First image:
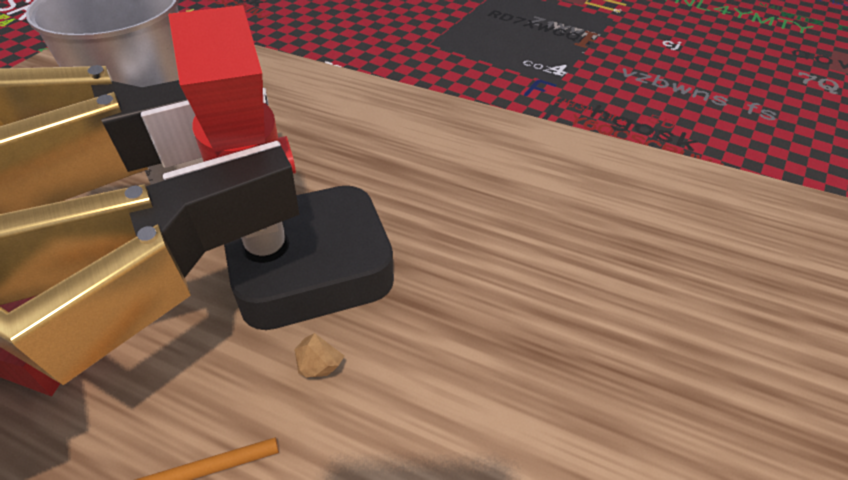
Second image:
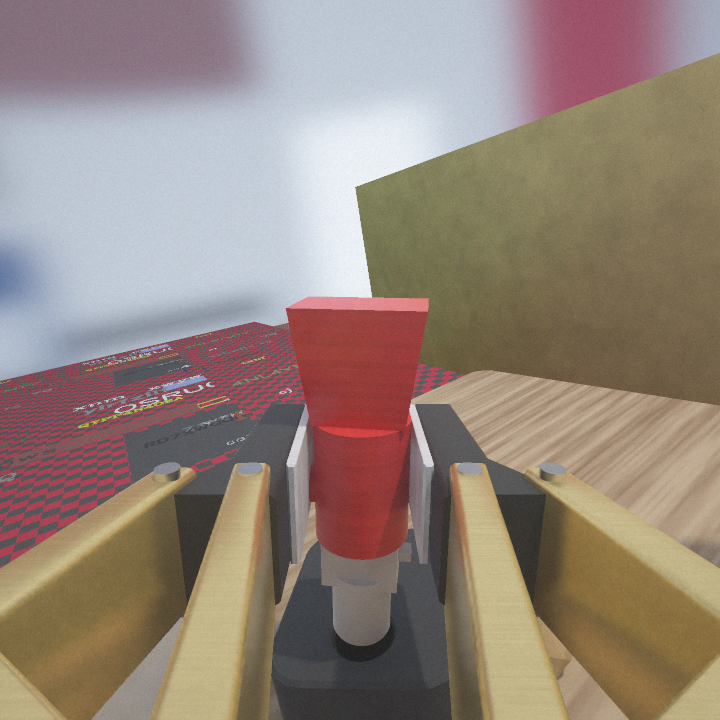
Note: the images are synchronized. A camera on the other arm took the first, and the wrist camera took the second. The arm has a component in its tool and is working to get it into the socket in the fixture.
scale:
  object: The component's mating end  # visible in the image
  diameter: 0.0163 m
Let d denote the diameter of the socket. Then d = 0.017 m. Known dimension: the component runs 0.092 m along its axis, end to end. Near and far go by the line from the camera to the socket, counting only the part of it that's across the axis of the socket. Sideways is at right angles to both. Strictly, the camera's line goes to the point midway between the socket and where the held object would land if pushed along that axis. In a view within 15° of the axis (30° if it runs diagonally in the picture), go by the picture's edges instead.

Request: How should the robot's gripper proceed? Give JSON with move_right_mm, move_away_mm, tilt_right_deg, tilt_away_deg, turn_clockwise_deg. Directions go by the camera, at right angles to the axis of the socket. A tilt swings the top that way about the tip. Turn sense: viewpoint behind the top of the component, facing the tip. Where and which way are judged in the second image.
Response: {"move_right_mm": 0.0, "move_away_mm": 0.0, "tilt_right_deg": -9, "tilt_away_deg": 2, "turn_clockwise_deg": 0}
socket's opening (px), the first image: (265, 245)
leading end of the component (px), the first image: (264, 239)
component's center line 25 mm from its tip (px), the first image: (254, 199)
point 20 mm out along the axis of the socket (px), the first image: (255, 209)
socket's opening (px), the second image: (363, 632)
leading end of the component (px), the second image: (361, 622)
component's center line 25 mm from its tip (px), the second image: (361, 547)
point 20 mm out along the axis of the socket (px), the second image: (352, 574)
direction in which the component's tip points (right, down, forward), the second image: [0.00, 0.96, 0.26]
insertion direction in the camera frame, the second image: [0.16, 0.95, 0.25]
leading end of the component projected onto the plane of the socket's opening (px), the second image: (363, 632)
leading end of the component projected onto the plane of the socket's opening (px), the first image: (265, 245)

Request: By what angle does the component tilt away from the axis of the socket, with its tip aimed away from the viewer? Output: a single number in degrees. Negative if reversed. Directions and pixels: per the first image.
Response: +9.1
